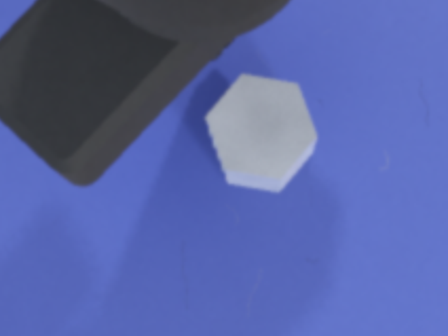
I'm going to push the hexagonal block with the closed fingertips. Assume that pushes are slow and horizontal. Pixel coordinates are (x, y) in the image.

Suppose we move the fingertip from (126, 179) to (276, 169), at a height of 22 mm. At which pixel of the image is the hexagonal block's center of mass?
(261, 135)

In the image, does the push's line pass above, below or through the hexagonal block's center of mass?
Below it

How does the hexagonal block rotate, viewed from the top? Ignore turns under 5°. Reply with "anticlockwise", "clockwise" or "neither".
anticlockwise
